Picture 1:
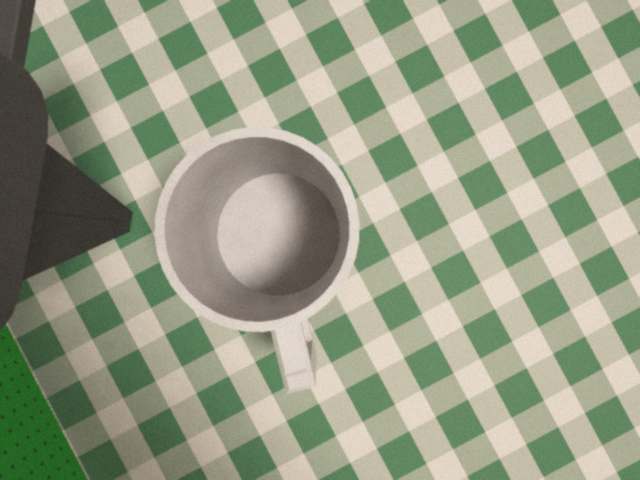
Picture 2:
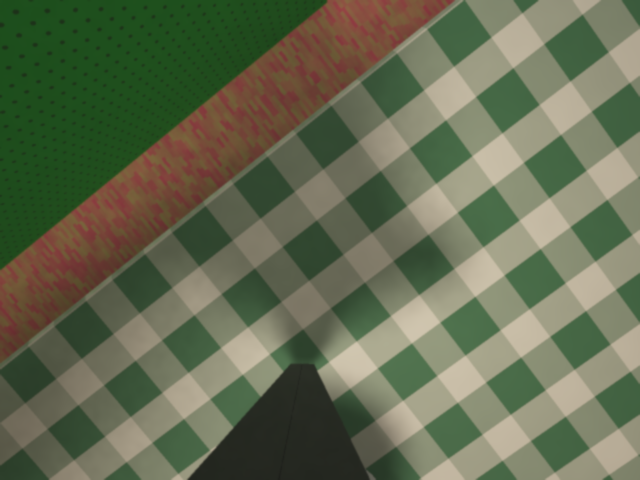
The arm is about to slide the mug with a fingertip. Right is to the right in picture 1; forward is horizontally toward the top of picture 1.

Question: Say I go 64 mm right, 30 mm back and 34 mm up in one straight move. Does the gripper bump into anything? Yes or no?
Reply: Yes
